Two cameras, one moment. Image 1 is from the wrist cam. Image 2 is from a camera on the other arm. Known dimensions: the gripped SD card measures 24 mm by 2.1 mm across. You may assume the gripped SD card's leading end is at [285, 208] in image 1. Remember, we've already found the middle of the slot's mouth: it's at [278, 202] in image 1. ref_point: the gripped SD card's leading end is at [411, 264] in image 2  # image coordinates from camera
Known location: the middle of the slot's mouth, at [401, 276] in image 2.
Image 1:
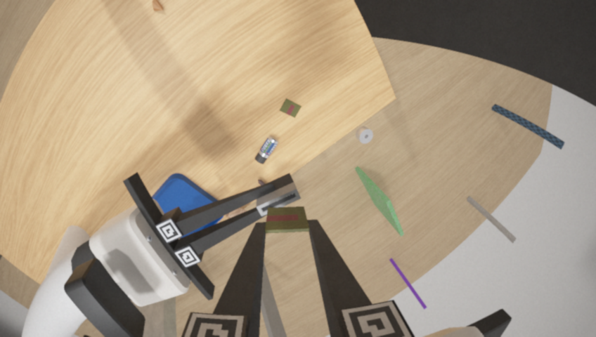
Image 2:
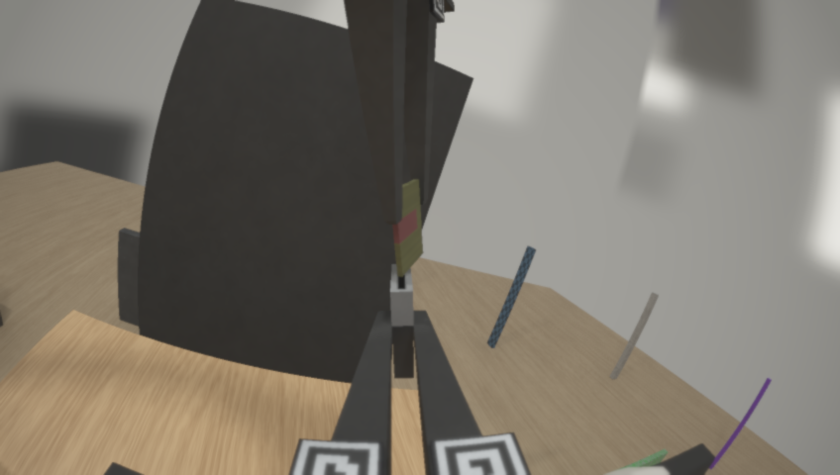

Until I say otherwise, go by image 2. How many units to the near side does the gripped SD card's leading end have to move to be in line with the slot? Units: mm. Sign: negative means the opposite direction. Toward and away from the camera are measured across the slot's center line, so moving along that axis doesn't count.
3
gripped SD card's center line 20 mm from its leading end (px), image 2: [407, 215]

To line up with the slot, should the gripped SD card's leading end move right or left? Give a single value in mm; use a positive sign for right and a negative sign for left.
-4

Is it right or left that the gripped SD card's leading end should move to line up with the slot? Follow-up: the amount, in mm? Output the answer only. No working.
4 mm left
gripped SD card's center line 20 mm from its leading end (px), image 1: [286, 221]

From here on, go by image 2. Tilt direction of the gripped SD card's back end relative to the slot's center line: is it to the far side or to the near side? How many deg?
4° to the near side
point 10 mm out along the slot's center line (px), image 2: [400, 252]
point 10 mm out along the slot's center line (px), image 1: [280, 209]
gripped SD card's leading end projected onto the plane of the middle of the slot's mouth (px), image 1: [285, 205]

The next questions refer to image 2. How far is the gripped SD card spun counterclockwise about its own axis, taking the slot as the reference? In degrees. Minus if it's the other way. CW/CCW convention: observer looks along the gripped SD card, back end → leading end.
-22

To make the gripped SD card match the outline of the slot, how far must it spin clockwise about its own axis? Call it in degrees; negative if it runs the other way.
-22
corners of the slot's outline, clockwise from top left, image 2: [397, 266], [404, 266], [405, 288], [397, 288]
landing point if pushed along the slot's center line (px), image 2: [411, 273]
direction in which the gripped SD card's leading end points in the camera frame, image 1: [-0.08, -0.24, 0.97]

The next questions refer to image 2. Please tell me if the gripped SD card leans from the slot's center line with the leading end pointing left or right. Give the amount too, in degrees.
4° right

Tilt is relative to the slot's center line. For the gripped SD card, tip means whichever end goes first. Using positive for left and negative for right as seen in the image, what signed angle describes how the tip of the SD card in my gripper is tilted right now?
-4°
